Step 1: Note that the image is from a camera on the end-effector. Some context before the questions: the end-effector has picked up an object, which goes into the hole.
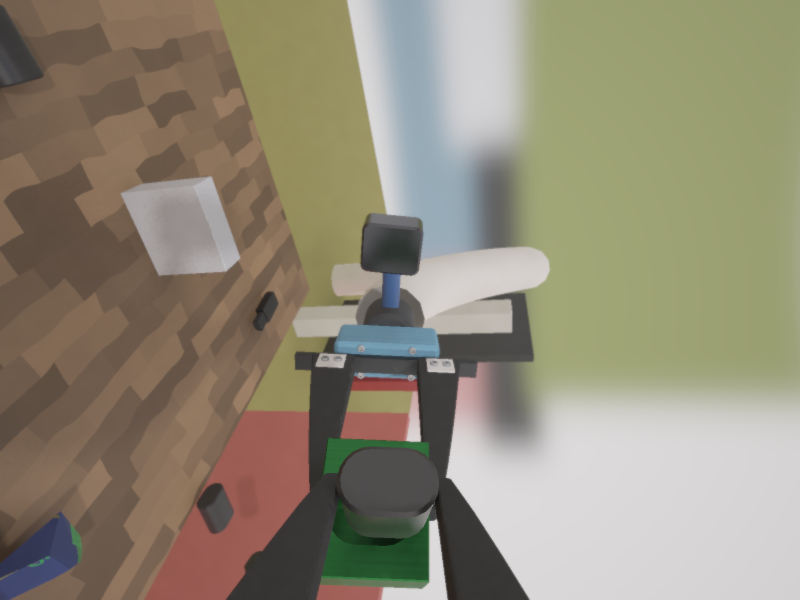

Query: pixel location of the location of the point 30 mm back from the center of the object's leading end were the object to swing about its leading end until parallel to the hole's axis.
[387, 485]
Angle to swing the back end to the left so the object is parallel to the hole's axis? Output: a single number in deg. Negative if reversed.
0.0
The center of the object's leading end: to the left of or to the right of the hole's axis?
right
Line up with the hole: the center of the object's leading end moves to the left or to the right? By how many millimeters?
left, 5.4 mm
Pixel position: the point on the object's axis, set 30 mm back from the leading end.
[387, 485]
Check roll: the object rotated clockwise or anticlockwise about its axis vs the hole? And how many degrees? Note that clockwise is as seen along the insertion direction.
0.0 degrees
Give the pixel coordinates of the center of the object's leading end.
[386, 507]
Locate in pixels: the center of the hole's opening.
[371, 512]
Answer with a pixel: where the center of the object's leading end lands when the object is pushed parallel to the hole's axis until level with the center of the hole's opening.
[386, 512]
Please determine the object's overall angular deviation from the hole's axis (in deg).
0.0 degrees
